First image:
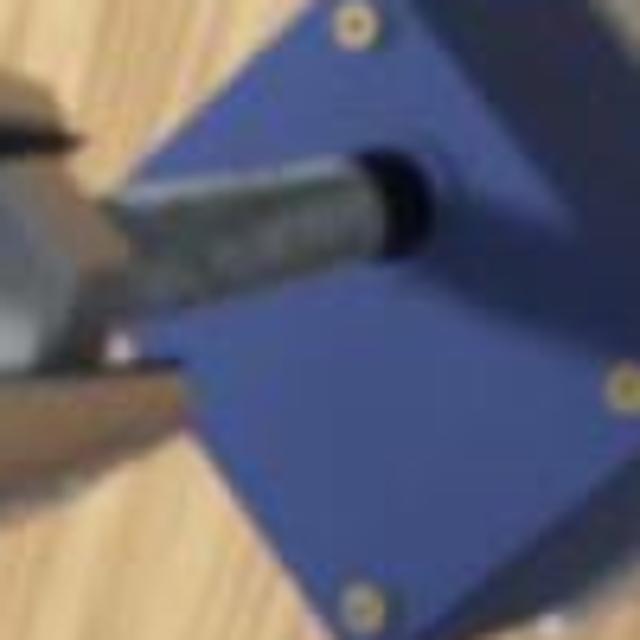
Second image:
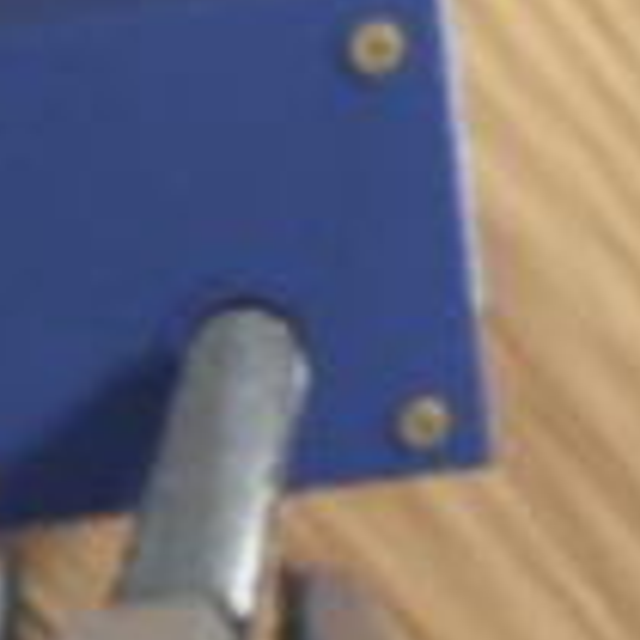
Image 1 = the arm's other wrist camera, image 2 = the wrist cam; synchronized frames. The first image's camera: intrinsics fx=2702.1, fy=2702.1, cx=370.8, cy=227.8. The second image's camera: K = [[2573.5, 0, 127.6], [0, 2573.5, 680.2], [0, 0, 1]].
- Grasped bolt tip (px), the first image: (332, 217)
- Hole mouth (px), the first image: (383, 206)
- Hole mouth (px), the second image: (245, 359)
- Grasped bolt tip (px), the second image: (245, 363)
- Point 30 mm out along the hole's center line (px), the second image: (238, 505)
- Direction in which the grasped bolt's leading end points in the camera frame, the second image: [0.14, -0.51, 0.85]
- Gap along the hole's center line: 6.2 mm
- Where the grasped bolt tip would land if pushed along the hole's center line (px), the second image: (246, 336)
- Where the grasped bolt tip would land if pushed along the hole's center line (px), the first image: (364, 216)
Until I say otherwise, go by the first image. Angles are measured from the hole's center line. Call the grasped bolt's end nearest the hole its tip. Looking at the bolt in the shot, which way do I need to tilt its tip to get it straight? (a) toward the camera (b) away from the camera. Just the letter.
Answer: a
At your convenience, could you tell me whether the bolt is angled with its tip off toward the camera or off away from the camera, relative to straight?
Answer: Away
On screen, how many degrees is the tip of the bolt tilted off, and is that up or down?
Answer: 3°, up
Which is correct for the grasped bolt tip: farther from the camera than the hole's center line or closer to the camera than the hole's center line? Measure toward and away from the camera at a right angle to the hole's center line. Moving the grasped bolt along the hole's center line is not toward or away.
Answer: Farther
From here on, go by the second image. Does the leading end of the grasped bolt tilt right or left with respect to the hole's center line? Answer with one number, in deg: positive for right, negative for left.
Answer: 5
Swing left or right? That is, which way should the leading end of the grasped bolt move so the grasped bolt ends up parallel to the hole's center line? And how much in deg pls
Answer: Left, 5 deg
